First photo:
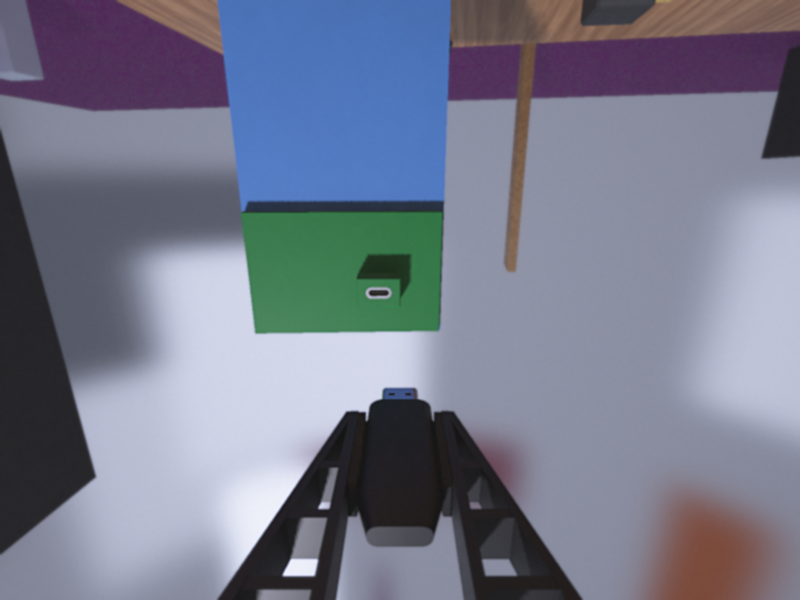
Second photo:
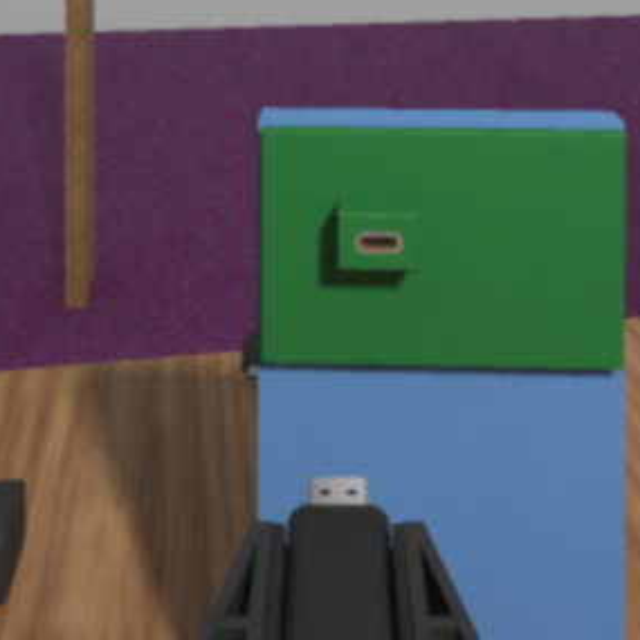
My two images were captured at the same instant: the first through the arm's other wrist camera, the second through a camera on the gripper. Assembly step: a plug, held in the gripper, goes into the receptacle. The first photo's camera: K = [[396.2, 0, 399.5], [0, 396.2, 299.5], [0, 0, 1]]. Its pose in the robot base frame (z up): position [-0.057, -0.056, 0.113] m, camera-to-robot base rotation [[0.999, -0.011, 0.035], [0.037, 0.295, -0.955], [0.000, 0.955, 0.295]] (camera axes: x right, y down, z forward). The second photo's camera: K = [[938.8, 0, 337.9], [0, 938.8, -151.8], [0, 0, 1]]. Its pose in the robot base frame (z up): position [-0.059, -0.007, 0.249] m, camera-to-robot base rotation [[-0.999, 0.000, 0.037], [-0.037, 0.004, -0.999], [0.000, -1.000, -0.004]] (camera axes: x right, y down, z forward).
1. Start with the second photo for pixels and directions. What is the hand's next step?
Tilt the plug's tail end 2.1 degrees left, pivoting on its tip. Move the plug 6 mm right. Then push it straight in.
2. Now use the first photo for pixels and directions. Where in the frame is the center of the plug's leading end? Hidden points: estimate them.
(400, 391)
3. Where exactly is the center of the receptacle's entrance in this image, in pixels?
(378, 293)
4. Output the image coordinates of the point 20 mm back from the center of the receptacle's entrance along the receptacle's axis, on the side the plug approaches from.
(377, 307)
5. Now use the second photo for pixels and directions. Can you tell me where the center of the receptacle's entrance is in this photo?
(378, 242)
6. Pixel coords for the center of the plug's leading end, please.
(338, 485)
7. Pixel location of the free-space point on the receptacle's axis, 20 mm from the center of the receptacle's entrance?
(379, 284)
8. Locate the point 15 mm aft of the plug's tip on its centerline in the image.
(338, 568)
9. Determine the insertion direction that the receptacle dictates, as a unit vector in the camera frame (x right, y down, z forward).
[0.04, 0.00, 1.00]
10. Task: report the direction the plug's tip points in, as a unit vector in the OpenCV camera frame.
[0.00, 0.00, 1.00]
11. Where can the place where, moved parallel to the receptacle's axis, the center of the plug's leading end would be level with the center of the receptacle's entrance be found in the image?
(351, 240)
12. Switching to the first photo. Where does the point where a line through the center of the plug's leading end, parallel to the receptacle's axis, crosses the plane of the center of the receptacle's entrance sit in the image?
(392, 293)
